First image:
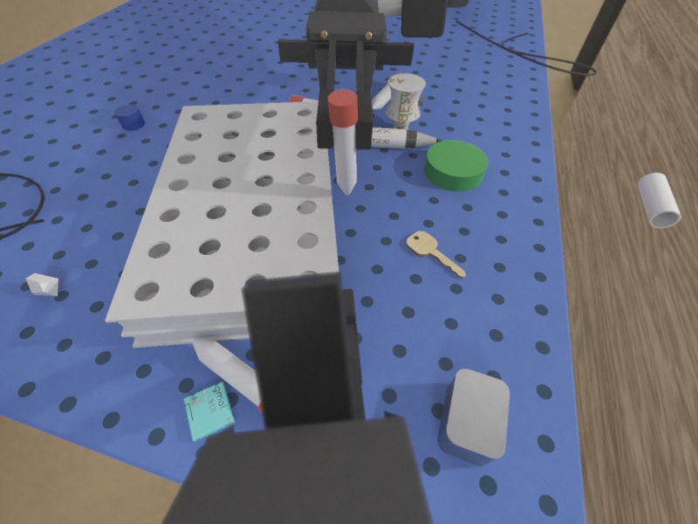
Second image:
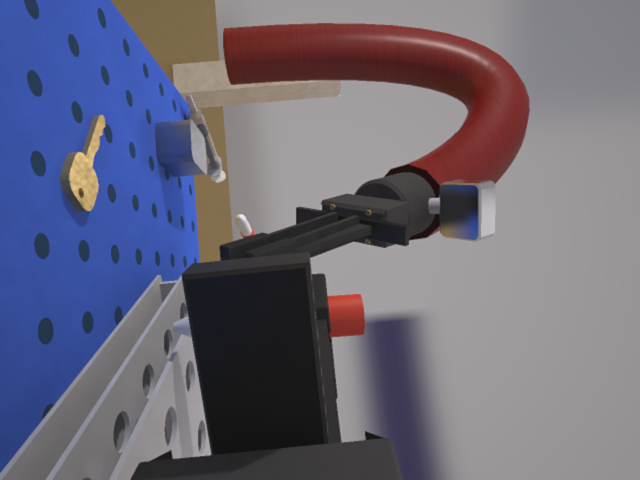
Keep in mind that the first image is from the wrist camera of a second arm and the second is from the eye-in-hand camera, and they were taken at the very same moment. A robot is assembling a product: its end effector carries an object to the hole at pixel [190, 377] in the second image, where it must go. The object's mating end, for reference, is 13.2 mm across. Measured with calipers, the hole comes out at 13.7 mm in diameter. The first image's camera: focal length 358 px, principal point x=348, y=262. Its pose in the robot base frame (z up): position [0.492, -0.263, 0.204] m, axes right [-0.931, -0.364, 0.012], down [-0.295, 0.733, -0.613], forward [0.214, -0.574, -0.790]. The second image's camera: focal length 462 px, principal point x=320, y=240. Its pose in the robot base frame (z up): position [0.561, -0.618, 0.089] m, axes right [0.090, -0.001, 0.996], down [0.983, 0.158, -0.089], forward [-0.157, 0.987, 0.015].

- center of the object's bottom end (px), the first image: x=347, y=193
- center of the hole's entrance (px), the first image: x=306, y=207
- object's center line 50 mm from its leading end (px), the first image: x=344, y=131
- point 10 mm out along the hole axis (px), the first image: x=305, y=196
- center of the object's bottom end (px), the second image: x=174, y=327
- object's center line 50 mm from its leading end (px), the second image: x=307, y=318
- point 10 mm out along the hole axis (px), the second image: x=214, y=374
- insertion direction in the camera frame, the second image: [-1.00, 0.09, -0.02]
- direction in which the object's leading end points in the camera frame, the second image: [-1.00, 0.06, -0.08]
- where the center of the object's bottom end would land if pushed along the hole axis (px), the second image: x=171, y=327
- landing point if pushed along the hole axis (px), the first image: x=347, y=194
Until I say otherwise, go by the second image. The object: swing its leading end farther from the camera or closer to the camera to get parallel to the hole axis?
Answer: farther
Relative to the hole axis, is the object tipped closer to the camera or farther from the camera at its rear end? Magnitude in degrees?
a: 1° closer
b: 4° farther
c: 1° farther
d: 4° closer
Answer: b
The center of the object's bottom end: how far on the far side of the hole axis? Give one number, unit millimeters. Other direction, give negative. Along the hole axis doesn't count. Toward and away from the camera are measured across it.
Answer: -23.4
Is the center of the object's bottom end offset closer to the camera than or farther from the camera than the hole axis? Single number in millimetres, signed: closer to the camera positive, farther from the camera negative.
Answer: 23.4
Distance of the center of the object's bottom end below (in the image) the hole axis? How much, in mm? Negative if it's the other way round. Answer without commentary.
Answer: -19.7
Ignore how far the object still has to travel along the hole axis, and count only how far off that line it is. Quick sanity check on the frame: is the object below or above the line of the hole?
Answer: Above
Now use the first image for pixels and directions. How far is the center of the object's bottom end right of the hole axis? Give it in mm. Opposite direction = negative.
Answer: 28.5
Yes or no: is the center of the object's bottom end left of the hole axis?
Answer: no
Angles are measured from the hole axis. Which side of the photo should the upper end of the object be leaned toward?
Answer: The right.
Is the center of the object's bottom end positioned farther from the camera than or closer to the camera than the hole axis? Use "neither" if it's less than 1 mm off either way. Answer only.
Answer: farther
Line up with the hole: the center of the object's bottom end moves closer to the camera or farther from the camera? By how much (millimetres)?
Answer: closer, 11.1 mm
